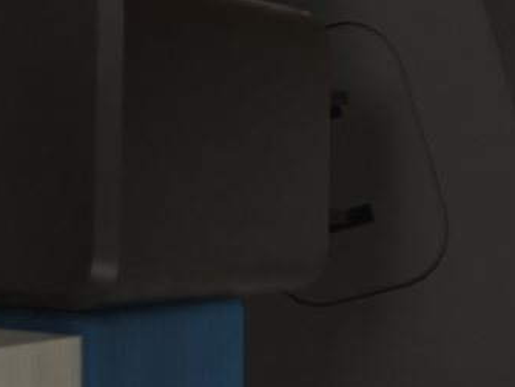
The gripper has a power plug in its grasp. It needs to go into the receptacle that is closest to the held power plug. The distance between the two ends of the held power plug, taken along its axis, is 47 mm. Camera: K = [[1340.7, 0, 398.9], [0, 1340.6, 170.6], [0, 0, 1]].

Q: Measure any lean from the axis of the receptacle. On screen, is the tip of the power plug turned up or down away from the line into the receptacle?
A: down
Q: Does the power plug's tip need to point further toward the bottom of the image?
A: No
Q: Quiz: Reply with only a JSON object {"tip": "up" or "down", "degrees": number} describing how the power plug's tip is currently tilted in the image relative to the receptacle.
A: {"tip": "down", "degrees": 10}
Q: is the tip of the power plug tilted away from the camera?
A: no
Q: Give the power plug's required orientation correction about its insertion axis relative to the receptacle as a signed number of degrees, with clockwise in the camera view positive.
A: -15°
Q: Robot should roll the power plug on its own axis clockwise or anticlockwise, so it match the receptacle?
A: anticlockwise
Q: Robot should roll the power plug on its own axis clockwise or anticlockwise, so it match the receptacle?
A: anticlockwise
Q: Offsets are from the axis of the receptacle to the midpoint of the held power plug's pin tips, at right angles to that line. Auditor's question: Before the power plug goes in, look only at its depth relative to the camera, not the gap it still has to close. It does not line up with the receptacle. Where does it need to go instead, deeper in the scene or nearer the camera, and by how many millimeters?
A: Deeper in the scene, 4.1 mm
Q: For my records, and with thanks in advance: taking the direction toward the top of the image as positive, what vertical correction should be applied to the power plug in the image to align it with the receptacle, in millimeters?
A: -1.2 mm
